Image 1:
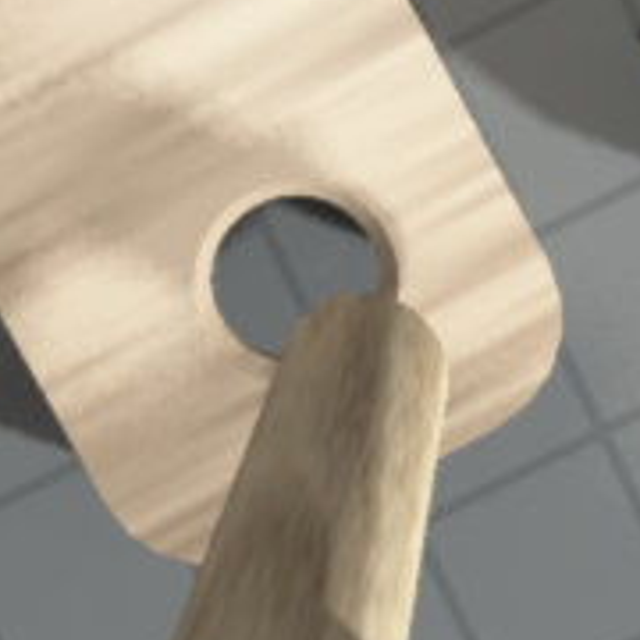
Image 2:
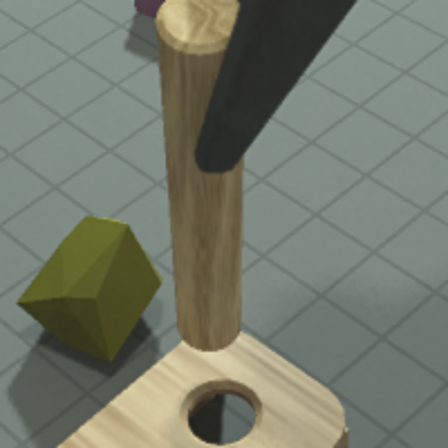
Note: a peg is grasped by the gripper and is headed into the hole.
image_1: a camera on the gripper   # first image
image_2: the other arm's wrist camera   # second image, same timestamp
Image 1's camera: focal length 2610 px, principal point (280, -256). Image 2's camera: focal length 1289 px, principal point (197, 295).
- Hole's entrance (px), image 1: (296, 283)
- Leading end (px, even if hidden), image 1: (365, 371)
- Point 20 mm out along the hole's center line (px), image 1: (312, 347)
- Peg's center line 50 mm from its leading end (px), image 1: (301, 608)
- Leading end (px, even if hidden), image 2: (209, 326)
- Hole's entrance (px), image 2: (221, 412)
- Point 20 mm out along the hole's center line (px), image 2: (215, 358)
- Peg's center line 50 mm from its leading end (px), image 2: (205, 187)
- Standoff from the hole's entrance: 26.3 mm
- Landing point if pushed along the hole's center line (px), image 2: (216, 399)
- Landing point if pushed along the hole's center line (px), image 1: (338, 285)
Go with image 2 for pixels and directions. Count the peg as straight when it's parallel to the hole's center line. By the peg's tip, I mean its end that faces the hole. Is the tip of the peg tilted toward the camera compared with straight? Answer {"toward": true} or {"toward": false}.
{"toward": false}
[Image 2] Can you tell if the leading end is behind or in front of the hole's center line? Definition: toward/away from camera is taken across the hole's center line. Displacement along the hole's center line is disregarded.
Behind
